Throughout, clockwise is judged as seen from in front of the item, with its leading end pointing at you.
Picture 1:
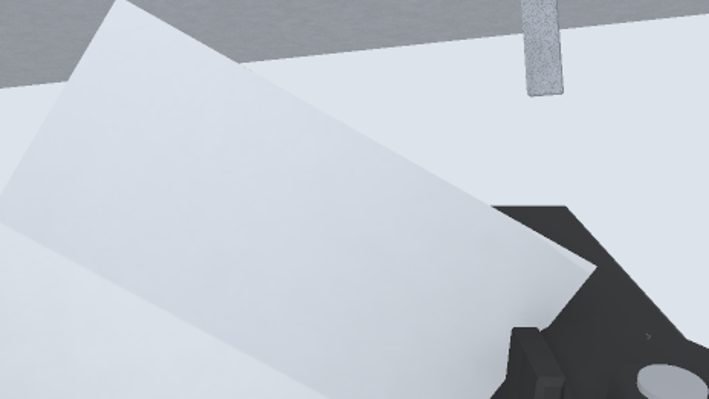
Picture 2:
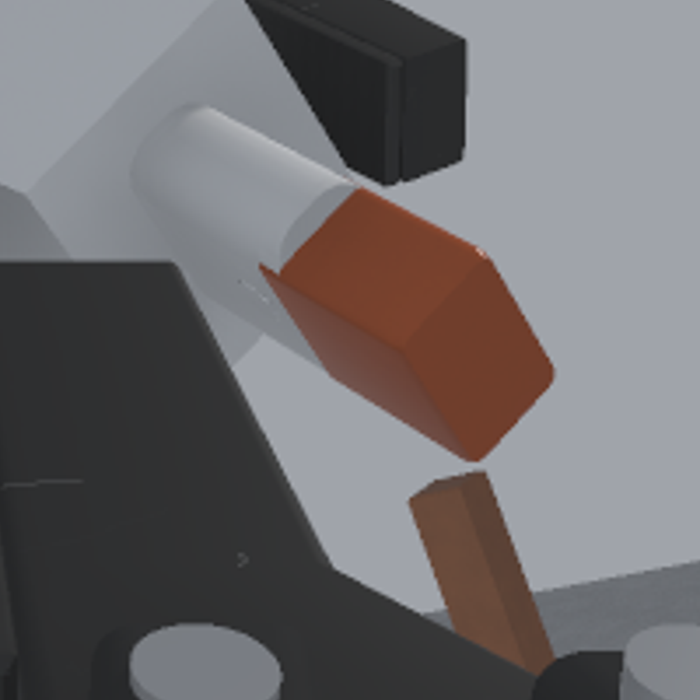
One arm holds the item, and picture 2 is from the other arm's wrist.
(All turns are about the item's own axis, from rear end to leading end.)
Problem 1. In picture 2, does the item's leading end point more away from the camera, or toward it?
Toward
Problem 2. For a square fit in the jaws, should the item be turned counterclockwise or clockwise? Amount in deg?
31° clockwise
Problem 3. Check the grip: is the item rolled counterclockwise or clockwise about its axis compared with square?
Counterclockwise
